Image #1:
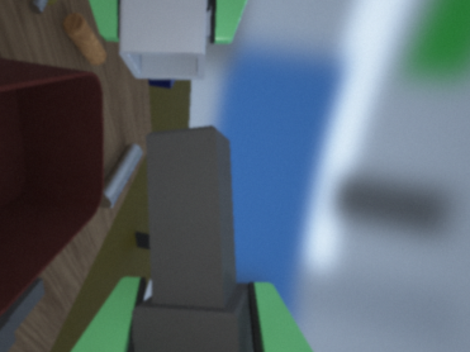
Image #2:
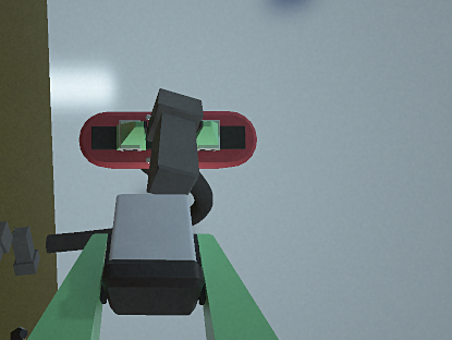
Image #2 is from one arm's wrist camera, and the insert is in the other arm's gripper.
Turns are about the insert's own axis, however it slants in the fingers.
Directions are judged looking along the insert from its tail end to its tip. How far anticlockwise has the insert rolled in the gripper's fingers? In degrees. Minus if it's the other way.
16.0
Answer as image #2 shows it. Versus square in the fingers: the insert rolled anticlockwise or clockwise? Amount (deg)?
Clockwise, 16.0 degrees
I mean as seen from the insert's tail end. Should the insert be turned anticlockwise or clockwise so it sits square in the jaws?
Clockwise
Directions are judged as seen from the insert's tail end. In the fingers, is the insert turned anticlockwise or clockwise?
Anticlockwise
